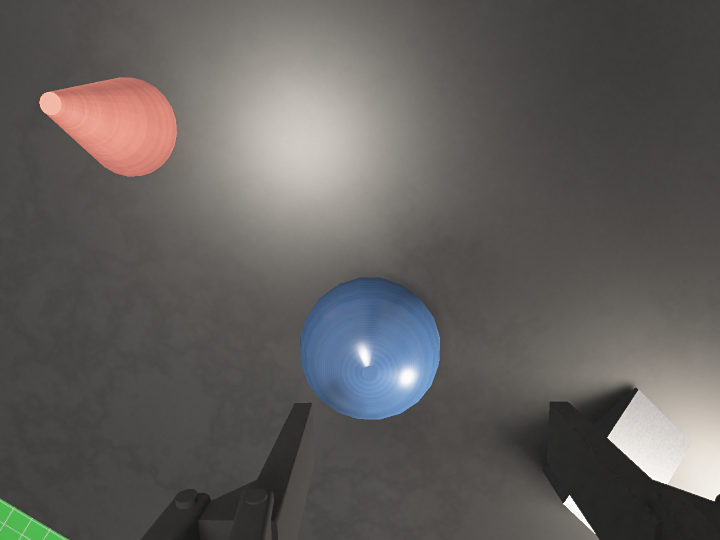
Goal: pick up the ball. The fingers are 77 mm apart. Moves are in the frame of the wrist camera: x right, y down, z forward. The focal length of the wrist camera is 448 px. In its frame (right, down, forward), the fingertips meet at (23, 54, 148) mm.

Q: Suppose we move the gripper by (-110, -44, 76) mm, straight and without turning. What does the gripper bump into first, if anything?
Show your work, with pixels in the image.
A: Path of the gripper's tip: (429, 432) to (185, 289)
Height above the table: 103 mm to 24 mm
After 67 mm, a finger hits the ball at (383, 370).
Answer: The ball

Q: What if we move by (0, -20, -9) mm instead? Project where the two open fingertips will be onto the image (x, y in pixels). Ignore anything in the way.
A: (310, 378) and (560, 377)

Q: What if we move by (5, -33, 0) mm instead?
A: (329, 333) and (564, 330)

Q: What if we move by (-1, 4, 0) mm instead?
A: (309, 444) and (544, 443)

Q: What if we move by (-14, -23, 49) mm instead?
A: (293, 340) and (469, 338)

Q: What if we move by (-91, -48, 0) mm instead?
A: (39, 290) and (270, 286)

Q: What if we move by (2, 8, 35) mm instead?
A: (326, 421) and (516, 420)
